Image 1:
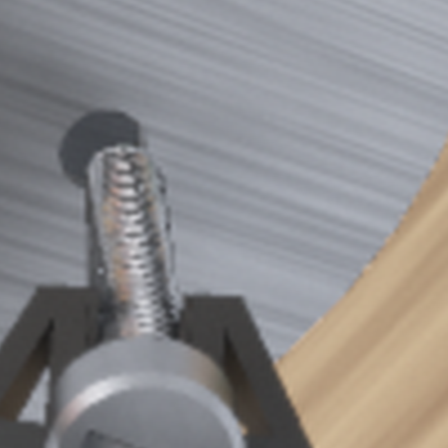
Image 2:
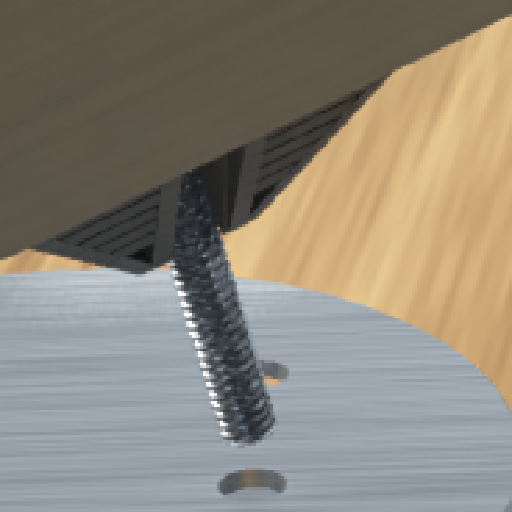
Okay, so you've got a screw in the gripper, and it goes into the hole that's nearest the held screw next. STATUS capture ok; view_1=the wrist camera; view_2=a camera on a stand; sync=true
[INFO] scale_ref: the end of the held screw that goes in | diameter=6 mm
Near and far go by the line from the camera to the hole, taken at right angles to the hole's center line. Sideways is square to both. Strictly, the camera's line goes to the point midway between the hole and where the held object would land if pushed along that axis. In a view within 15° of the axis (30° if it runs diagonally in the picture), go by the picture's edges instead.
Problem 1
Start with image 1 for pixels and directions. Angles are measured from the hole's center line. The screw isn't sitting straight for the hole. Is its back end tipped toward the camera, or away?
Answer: Toward

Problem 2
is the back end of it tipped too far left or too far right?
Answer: left

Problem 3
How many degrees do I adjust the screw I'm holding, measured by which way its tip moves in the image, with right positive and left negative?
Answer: -10°

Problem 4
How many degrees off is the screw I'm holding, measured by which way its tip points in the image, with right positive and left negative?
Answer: 10°
